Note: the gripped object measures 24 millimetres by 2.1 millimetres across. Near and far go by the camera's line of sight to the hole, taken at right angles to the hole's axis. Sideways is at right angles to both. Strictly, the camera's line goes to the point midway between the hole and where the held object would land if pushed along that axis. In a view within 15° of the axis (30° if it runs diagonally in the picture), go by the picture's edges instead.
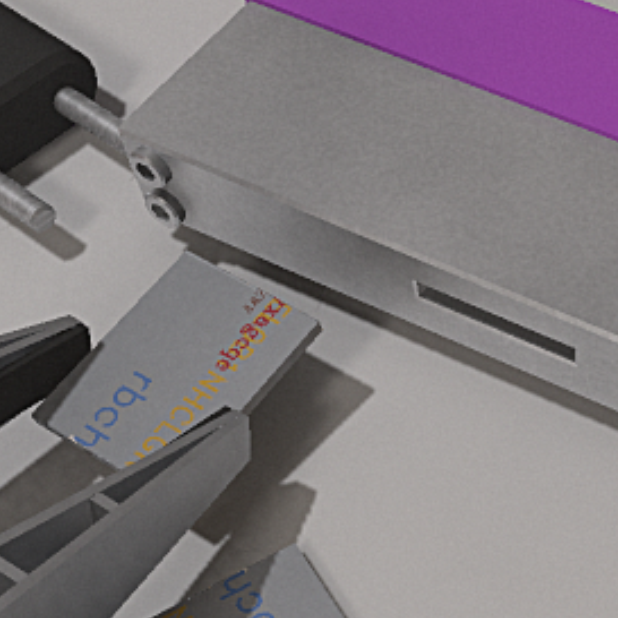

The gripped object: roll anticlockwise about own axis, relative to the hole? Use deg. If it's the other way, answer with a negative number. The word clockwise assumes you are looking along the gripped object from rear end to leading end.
1
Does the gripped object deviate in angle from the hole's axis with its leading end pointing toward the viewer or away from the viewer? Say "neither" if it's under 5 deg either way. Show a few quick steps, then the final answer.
If it were straight, the gripped object would be seen about 63° from end-on
It's seen about 71° from end-on
Its rear end leans 71 - 63 = 8° away from the viewer, so its leading end points toward the viewer
So: Toward
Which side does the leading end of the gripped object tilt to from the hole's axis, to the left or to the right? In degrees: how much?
1 deg right
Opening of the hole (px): (493, 323)
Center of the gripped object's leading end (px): (254, 289)
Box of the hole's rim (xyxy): [414, 282, 574, 364]
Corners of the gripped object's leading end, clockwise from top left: (187, 249), (319, 320), (323, 329), (191, 258)
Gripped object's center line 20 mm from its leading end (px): (159, 392)
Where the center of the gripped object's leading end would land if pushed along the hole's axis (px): (295, 242)
